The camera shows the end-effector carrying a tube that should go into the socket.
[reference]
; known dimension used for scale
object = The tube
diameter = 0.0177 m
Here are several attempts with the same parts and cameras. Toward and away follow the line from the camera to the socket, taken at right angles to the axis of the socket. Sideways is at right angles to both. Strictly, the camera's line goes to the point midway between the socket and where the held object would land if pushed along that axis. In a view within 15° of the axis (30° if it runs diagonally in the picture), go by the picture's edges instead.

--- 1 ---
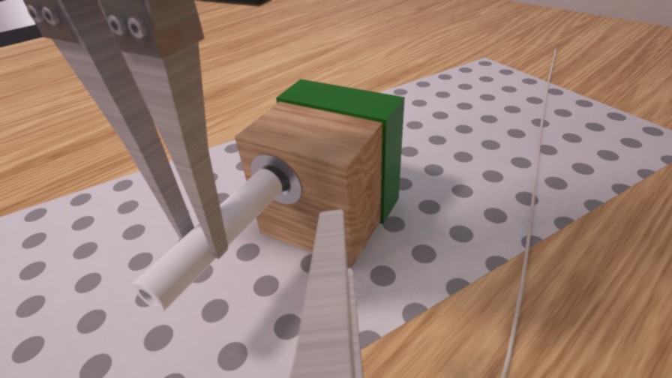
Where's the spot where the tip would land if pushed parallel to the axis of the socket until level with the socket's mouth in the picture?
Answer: [275, 176]

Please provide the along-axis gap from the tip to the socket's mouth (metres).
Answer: 0.0059

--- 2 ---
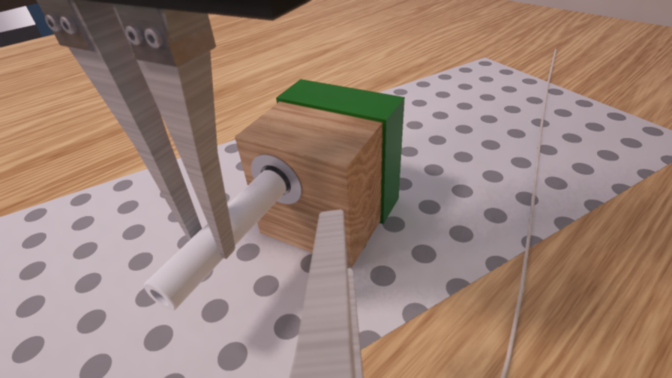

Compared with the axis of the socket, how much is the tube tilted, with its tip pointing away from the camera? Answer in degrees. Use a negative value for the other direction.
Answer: 0

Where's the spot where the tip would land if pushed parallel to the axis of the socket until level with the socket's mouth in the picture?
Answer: [275, 180]

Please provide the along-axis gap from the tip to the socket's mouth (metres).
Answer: 0.0024

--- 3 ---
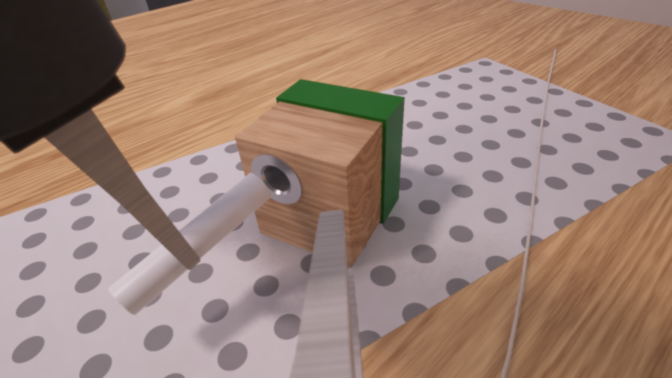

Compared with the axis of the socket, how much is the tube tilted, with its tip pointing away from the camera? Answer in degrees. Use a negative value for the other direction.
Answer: -20

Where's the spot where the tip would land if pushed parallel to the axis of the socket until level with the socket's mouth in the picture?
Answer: [273, 172]

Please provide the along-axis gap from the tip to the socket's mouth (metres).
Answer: 0.0132

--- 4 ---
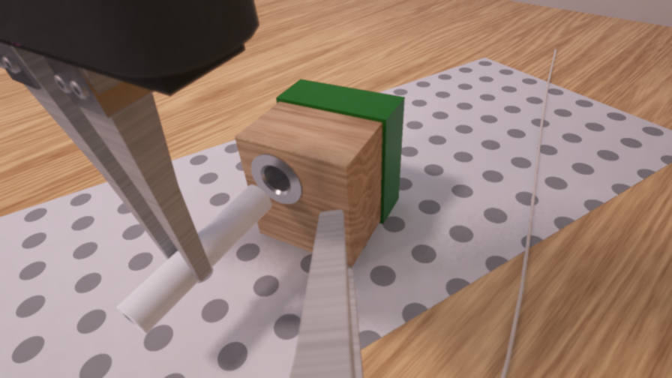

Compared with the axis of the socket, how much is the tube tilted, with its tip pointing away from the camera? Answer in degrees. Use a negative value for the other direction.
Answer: -7

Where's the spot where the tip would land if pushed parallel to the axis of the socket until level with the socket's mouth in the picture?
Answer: [273, 182]

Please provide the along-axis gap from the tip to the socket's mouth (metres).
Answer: 0.0142

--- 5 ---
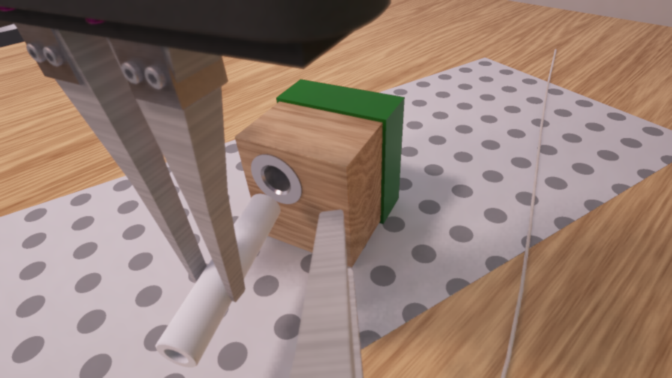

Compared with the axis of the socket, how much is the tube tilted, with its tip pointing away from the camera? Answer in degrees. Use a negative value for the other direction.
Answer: 8

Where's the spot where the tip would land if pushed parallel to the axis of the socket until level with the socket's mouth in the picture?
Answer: [285, 185]

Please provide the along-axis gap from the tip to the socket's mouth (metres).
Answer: 0.0201

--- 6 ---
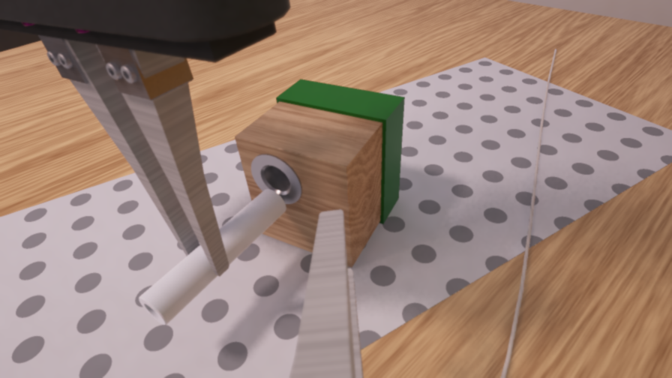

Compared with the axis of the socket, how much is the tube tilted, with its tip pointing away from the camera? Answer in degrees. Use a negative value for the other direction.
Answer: -3

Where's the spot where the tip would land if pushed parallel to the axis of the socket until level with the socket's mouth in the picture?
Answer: [279, 195]

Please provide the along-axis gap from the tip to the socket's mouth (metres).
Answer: 0.0057
